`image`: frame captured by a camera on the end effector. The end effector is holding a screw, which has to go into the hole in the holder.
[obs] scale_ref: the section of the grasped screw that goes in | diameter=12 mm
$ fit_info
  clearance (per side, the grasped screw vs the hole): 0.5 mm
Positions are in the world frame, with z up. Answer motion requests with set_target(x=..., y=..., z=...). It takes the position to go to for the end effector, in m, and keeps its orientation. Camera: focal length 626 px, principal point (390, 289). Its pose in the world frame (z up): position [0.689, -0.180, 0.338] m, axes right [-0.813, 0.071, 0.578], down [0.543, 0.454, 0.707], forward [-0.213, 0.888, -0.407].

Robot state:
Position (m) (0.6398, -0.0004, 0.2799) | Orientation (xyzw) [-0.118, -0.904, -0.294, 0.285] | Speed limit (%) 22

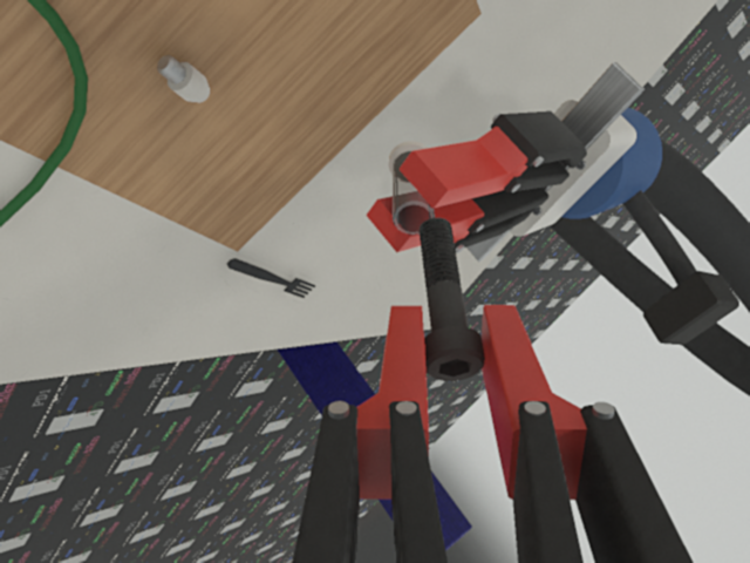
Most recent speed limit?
22%
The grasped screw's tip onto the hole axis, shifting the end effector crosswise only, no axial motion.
set_target(x=0.6468, y=0.0044, z=0.2771)
